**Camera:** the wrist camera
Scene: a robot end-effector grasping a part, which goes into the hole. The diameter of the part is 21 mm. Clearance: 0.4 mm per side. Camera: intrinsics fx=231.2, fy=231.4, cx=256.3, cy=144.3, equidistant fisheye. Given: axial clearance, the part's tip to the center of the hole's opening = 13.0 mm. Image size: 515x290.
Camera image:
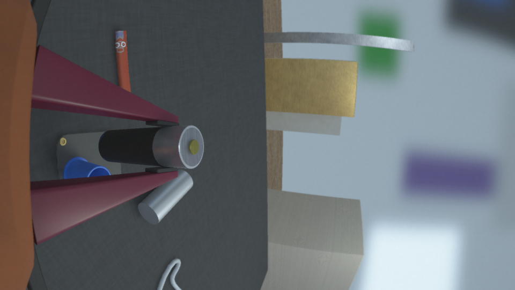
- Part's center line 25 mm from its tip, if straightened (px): (134, 150)

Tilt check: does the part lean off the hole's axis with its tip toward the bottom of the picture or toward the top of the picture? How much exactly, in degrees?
4° down

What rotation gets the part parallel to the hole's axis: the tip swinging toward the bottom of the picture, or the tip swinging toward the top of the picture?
Up
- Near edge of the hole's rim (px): (87, 180)

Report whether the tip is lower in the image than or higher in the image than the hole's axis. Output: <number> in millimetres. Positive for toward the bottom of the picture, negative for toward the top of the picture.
-26.6

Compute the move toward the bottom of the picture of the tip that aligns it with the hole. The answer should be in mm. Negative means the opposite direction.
+26.6
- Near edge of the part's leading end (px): (98, 141)
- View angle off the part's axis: 34°
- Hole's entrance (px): (99, 182)
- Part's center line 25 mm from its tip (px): (133, 146)
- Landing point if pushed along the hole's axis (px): (100, 144)
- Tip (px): (110, 146)
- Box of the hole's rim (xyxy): [87, 167, 110, 197]

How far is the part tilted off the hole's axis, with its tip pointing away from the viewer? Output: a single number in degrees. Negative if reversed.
+4

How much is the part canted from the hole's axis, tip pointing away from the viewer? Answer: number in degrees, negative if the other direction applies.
+4
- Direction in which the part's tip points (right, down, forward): [-0.94, 0.00, 0.33]
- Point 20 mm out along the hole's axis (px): (115, 188)
